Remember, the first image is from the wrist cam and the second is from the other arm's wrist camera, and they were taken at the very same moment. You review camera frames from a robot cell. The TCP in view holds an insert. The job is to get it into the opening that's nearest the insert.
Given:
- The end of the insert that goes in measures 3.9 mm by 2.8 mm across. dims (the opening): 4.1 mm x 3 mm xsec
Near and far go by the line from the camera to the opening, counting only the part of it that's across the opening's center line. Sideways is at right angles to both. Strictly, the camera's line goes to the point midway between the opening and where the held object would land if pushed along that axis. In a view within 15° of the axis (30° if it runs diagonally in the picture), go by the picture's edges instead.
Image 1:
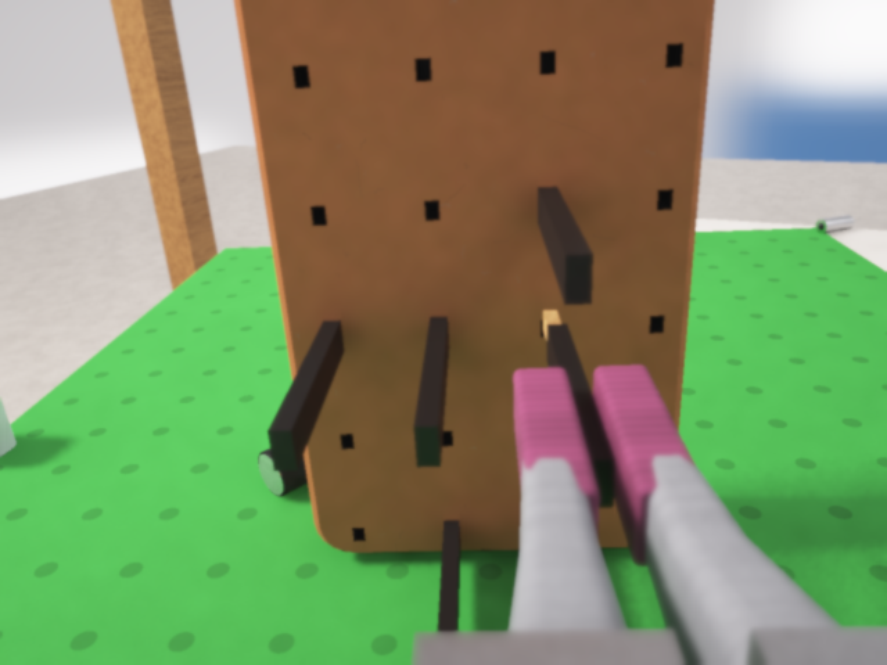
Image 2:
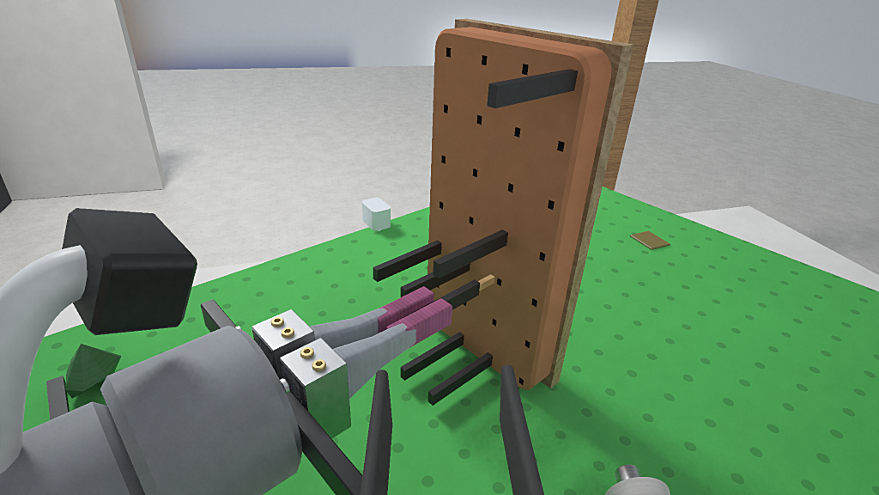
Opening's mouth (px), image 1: (547, 328)
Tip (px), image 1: (549, 318)
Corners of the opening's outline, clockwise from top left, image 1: (540, 319), (554, 319), (554, 337), (540, 337)
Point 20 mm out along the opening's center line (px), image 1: (557, 369)
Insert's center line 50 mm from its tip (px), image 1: (589, 451)
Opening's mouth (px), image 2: (499, 282)
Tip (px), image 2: (492, 278)
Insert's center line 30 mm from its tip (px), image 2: (450, 301)
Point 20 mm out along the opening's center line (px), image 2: (472, 296)
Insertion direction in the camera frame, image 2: [0.74, -0.31, 0.60]
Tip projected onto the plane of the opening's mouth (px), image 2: (500, 274)
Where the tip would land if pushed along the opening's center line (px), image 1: (547, 308)
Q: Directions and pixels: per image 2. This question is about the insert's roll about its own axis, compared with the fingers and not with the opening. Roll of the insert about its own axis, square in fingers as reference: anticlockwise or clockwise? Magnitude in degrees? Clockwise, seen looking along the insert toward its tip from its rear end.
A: 0 degrees
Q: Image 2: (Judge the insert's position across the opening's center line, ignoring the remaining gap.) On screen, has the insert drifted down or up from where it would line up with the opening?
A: Up
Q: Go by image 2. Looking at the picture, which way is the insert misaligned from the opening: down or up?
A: Up
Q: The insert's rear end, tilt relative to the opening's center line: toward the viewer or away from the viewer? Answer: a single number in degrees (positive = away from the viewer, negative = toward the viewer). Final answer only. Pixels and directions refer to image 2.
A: -1
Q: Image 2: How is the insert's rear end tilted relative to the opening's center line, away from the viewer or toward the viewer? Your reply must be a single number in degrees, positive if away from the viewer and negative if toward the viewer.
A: -1
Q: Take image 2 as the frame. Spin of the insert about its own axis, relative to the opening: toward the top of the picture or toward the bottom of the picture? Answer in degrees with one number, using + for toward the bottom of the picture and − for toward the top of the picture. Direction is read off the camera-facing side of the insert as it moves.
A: 0
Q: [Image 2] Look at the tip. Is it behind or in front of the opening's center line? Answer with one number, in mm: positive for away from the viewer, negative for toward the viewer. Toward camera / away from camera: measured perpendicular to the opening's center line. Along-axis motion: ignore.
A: -3.3
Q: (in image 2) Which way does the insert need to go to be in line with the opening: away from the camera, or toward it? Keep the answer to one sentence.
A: It needs to go away from the camera.
